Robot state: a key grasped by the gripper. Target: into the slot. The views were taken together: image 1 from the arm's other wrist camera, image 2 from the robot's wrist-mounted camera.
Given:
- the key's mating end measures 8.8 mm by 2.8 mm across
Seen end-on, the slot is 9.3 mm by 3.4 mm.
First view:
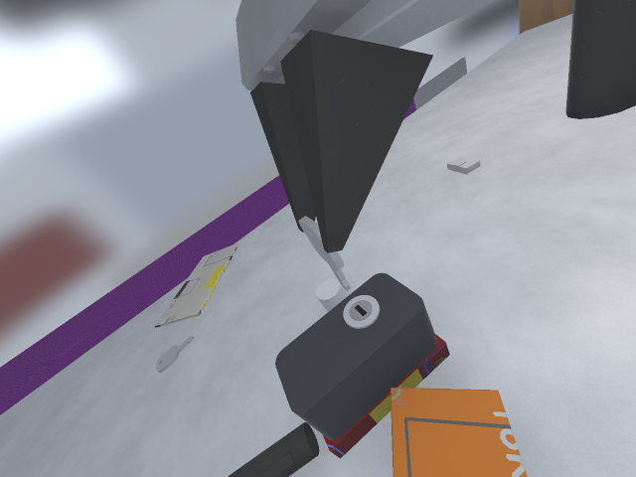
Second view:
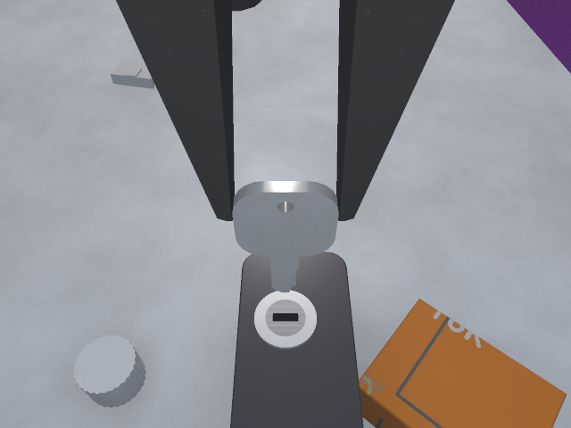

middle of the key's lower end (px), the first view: (347, 288)
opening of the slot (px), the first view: (360, 310)
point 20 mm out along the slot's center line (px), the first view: (348, 289)
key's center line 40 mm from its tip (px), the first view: (316, 236)
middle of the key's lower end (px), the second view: (285, 288)
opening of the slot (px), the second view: (285, 317)
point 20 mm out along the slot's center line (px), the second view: (285, 289)
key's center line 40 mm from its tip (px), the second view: (285, 210)
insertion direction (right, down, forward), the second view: [0.00, 0.64, 0.77]
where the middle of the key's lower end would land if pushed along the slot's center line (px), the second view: (285, 317)
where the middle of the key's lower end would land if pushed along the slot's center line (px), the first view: (360, 310)
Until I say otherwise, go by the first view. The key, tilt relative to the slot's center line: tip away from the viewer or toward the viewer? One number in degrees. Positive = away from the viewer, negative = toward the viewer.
0
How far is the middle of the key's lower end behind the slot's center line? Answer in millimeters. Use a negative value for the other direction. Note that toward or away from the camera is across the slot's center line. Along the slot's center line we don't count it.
0.0
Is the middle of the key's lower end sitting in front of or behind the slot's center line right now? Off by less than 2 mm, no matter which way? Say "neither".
neither
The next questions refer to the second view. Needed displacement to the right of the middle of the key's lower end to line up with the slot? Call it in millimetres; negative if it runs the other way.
0.0
